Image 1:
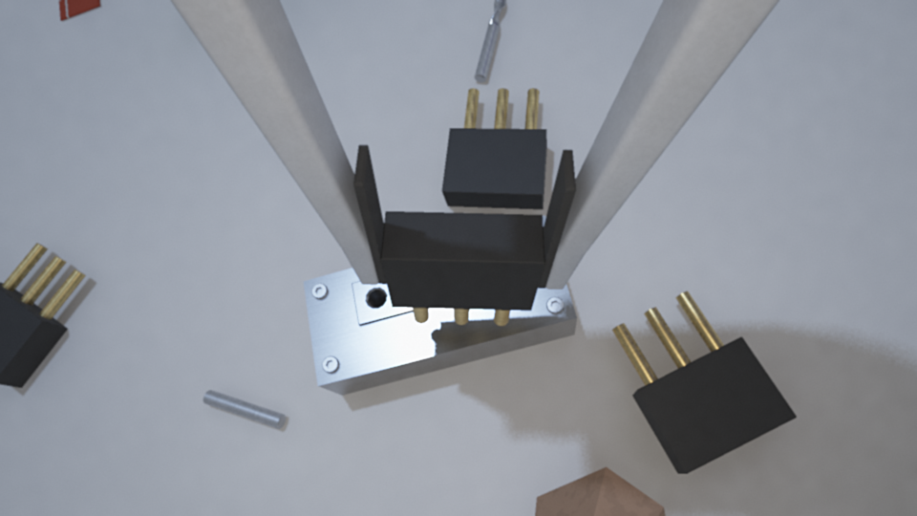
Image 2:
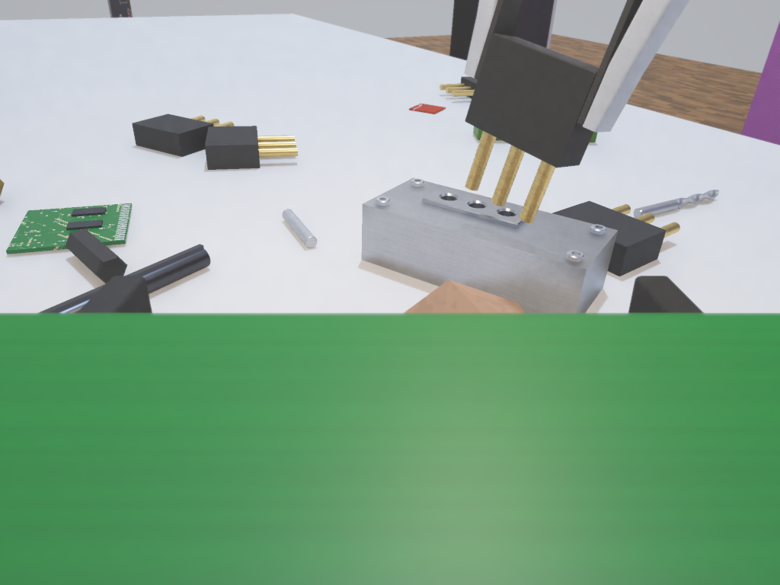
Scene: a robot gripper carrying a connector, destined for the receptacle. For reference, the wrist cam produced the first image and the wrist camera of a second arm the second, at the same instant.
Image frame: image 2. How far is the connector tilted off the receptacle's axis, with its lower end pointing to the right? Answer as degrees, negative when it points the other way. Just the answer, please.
-12

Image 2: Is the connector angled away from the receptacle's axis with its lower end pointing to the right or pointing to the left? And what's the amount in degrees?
left, 12 degrees

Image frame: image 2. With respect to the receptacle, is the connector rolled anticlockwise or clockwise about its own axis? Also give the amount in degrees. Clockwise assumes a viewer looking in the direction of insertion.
clockwise, 14 degrees

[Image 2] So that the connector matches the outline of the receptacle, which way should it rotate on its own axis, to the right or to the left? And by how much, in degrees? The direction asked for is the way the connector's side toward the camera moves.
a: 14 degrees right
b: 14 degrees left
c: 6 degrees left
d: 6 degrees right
a

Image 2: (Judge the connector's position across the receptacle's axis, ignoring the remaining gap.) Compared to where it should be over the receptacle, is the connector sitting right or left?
right

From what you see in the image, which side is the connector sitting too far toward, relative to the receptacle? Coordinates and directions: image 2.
The right

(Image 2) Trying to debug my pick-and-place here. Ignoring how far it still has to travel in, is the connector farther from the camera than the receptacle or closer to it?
Closer
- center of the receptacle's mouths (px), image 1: [411, 288]
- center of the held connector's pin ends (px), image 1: [461, 317]
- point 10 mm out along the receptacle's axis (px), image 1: [404, 279]
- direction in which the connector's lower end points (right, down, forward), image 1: [-0.01, 0.48, 0.88]
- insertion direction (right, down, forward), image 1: [0.15, 0.34, 0.93]
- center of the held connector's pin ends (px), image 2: [497, 203]
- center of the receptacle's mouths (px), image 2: [477, 204]
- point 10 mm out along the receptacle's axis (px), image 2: [480, 178]
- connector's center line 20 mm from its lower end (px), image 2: [519, 146]
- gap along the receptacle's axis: 9.4 mm
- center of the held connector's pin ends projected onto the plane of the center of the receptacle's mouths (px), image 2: [494, 229]
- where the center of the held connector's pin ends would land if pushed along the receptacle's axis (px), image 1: [465, 325]
